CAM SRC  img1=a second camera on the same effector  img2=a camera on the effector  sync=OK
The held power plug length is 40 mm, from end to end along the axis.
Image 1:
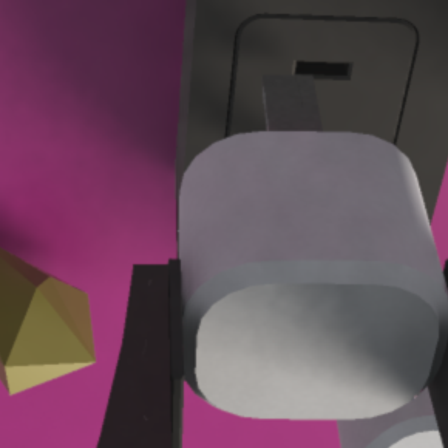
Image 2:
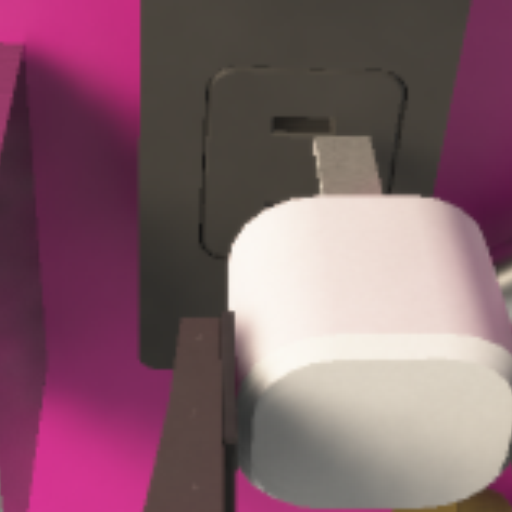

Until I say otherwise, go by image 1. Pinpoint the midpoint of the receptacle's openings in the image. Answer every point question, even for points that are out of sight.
[315, 110]
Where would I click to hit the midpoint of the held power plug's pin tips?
[282, 118]
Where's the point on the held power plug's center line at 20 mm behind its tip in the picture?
[296, 221]
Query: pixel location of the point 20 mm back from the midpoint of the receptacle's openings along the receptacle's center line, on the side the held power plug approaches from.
[334, 210]
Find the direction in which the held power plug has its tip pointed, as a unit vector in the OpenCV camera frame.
[0.01, -0.64, 0.77]
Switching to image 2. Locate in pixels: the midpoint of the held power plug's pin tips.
[337, 183]
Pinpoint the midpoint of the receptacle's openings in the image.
[298, 171]
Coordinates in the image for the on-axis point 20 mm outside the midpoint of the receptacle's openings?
[311, 280]
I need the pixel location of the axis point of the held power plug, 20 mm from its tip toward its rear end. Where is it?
[356, 294]
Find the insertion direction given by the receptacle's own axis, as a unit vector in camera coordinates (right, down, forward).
[-0.01, -0.63, 0.78]
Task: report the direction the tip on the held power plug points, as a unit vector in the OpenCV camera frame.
[-0.01, -0.62, 0.78]
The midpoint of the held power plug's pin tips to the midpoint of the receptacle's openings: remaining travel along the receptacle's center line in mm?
2.1 mm
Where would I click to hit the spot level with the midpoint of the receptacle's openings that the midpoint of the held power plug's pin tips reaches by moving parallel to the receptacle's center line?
[335, 172]
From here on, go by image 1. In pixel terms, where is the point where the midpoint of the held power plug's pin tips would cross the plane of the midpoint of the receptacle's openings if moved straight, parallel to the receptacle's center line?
[281, 108]
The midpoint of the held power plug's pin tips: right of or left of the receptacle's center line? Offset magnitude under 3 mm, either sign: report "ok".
left
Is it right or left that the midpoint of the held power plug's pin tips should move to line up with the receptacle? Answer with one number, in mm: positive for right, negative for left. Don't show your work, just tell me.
4.3
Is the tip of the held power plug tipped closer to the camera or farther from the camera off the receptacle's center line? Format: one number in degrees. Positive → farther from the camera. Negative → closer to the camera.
0
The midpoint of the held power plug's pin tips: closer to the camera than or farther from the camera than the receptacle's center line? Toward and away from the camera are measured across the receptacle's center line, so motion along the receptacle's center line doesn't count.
closer
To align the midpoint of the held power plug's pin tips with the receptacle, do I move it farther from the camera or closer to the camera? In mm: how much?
1.3 mm farther
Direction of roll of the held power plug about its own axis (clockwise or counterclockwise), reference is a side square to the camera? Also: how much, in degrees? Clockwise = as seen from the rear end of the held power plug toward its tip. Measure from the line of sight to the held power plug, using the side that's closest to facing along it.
11 deg clockwise
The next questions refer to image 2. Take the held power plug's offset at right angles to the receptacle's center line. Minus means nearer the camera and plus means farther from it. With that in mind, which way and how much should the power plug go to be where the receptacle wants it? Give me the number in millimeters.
-1.0 mm
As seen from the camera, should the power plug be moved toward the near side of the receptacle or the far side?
near
